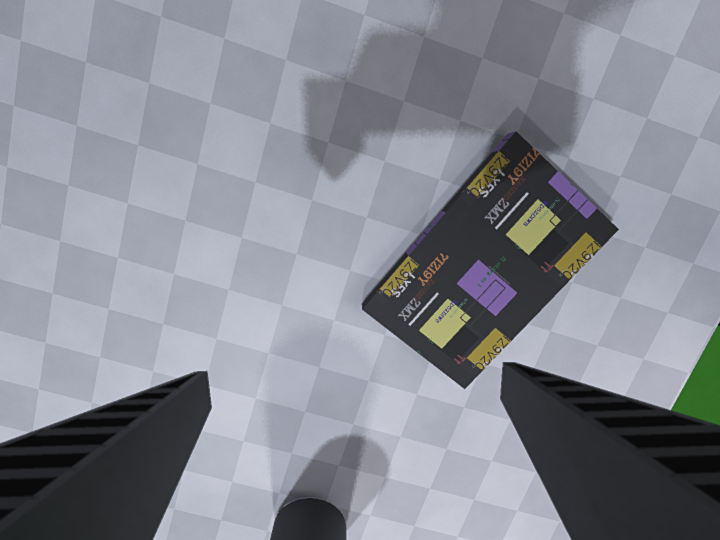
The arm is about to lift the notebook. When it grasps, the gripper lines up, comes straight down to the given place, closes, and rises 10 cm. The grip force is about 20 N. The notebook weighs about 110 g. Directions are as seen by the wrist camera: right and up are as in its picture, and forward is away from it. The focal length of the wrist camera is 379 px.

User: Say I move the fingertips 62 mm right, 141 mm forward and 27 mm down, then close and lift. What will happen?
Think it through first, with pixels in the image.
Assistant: Open fingertips: (391, 361) and (516, 358)
Their height above the table: 8 mm
Way in: clear.
The fingers overlap it by 4 mm from their tips.
They meet a corner or a slope.
That's too steep for friction to hold.
Answer: It slips out as the fingers close.

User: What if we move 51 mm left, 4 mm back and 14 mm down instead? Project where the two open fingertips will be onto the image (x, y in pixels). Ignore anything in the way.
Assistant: (11, 446) and (317, 436)

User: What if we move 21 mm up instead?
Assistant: (209, 313) and (501, 305)

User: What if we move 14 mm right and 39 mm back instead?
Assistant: (200, 461) and (664, 445)
